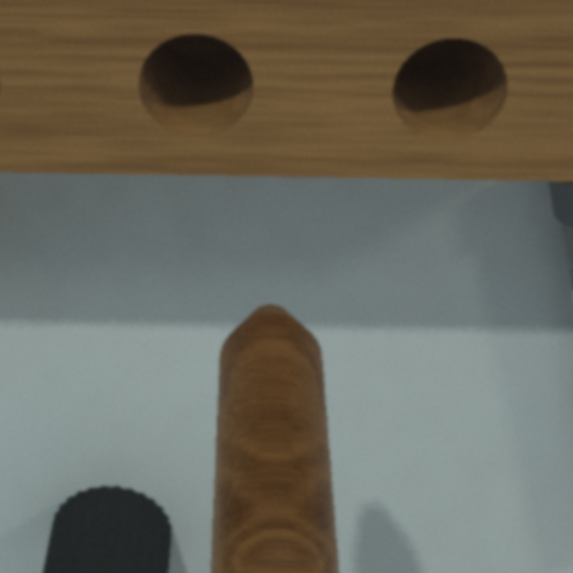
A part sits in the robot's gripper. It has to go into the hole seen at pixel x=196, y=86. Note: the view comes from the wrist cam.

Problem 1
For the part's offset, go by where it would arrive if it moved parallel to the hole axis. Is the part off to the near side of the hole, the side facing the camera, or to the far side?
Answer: far
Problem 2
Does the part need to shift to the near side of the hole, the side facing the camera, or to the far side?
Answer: near
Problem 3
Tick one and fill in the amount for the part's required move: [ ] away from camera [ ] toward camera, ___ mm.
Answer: Toward camera, 22.8 mm
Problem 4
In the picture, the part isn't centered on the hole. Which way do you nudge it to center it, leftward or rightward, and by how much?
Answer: Leftward, 11.6 mm
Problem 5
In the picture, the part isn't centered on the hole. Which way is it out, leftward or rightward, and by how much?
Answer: Rightward, 11.6 mm
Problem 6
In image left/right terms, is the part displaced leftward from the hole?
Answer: No
